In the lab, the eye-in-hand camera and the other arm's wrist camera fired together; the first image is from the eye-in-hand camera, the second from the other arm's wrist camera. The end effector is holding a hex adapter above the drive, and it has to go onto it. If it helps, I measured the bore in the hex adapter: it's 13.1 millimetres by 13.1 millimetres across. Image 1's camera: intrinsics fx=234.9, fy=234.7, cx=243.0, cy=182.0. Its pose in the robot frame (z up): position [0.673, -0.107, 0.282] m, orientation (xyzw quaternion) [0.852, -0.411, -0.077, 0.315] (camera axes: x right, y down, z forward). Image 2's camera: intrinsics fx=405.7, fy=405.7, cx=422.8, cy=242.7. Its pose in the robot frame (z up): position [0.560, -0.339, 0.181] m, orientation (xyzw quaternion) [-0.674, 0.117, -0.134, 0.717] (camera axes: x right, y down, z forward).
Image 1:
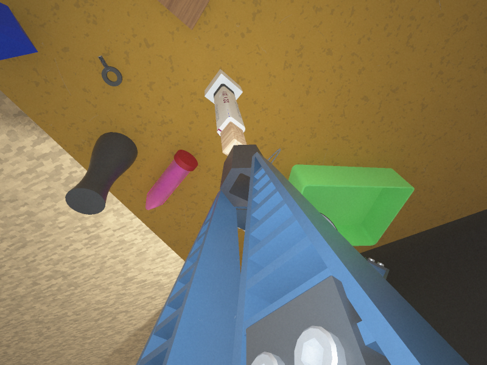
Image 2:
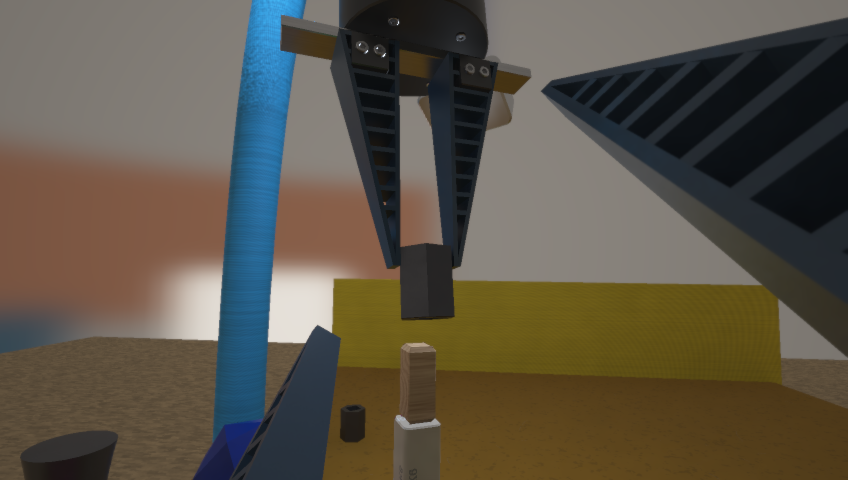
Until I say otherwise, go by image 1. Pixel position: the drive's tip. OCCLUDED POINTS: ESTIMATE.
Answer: [235, 152]

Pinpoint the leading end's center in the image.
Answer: [245, 161]

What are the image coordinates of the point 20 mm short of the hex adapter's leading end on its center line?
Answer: [245, 177]

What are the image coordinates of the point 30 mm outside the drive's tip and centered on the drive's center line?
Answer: [241, 178]

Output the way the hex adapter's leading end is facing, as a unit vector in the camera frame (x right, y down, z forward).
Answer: [0.00, -0.50, 0.87]

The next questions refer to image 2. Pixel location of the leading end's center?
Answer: [427, 318]

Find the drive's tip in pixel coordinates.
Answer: [418, 344]

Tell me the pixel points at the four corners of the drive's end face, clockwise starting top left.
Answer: [403, 343], [424, 342], [433, 346], [410, 347]

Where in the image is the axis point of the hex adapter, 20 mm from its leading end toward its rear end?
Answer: [425, 273]

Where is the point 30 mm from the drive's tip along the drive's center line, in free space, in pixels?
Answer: [419, 277]

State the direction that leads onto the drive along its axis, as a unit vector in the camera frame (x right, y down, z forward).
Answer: [-0.01, 1.00, -0.06]

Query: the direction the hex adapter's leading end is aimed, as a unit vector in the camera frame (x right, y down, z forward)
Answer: [0.04, 0.97, -0.23]

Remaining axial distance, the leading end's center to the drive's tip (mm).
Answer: 12 mm

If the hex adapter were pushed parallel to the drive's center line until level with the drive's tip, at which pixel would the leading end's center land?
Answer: [426, 346]

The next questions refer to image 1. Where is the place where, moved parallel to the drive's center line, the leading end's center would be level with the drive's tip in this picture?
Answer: [242, 152]

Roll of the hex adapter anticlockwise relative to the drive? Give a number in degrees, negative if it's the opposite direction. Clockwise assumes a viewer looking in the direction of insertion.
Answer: +12

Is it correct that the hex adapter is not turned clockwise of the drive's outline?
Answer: Yes

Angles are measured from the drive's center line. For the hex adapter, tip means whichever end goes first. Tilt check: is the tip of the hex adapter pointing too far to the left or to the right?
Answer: right

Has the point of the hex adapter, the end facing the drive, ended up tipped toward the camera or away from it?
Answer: Away from it

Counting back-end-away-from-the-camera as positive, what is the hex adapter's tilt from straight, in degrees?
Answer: -8 degrees
